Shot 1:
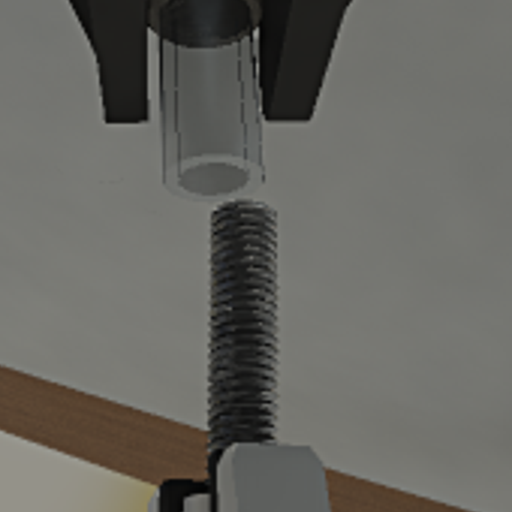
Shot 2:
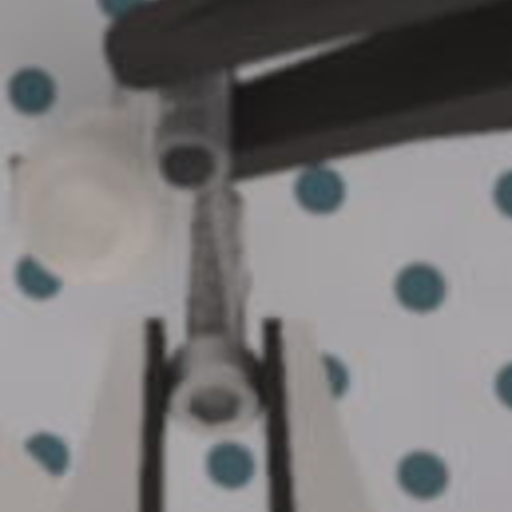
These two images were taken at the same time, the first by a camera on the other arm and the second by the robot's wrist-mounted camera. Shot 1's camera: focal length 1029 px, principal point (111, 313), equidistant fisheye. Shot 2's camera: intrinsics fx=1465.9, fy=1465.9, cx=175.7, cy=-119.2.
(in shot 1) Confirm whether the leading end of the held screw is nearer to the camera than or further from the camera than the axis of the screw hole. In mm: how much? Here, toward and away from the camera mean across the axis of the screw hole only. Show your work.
Shot 1: tip at (243, 214), screw hole at (213, 179)
Shot 2: tip at (218, 204), screw hole at (187, 166)
Let g be the gap along the axis, d the offset away from shot 1's camera, and s the offset to the right in shot 1
s ≈ 2.5 mm
In shot 1 it looks 3.1 mm out along the axis: 0.89 g + 0.47 d - 0.01 s = 3.1
In shot 2 it looks 3.5 mm across the axis (right is positive): -0.9 d + 0.44 s = 3.5
Solving: g = 4.9 mm, d = -2.7 mm
Answer: nearer, 2.7 mm
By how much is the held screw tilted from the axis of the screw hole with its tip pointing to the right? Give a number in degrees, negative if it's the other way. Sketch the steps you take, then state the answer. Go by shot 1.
Tip at (243, 214)
10 mm back along its center line: (243, 321)
If it were straight, that would be at (248, 321)
The difference has a component of 5.6 px to the left
At about 11.82 px/mm, that's 5.6 / 11.82 = 0.5 mm
Its tail end leans asin(0.5 / 10) = 3° that way, so its tip points to the right
Answer: +3
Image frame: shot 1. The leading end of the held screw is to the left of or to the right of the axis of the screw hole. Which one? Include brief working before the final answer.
Tip at (243, 214), screw hole at (213, 179)
Gap along the axis ≈ 5.0 mm
Pushed straight in, it lands at (240, 164)
Its miss has a component of 27.9 px to the right
Scale that way ≈ 10.94 px/mm
Offset = 27.9 / 10.94 = 2.6 mm
Answer: right
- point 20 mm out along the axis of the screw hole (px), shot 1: (221, 388)
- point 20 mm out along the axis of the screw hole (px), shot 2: (185, 293)
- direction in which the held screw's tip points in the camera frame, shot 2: [0.04, -0.43, 0.90]
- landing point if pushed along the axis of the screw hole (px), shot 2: (218, 175)
